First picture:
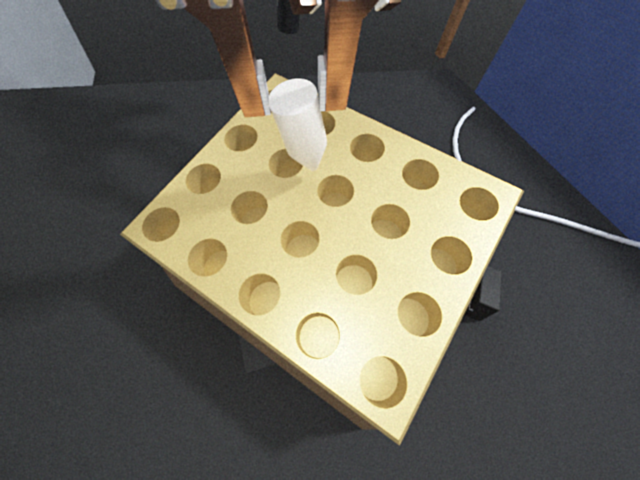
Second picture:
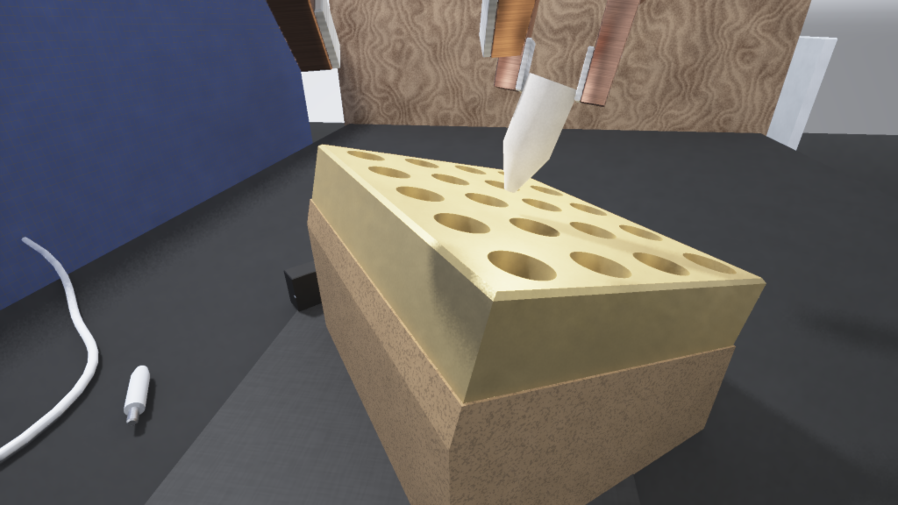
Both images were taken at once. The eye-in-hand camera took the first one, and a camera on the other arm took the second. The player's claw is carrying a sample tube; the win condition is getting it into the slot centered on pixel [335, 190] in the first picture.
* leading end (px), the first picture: (313, 167)
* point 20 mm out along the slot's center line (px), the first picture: (336, 172)
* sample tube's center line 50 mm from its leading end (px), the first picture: (292, 98)
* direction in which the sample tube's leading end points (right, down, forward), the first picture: [0.16, 0.39, 0.91]
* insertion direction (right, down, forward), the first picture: [0.04, 0.36, 0.93]
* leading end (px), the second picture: (509, 190)
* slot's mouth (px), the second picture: (486, 199)
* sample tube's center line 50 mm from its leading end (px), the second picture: (552, 84)
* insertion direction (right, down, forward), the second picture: [-0.22, 0.91, 0.34]
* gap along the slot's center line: 10.2 mm
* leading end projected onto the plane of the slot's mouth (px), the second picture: (504, 210)
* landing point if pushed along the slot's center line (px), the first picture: (314, 176)
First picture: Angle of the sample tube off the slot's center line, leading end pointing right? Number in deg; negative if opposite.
7
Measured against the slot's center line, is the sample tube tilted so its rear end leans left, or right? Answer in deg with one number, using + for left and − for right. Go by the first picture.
7
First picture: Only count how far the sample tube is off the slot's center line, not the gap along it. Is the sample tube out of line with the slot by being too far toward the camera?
No
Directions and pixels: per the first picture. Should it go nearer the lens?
Yes
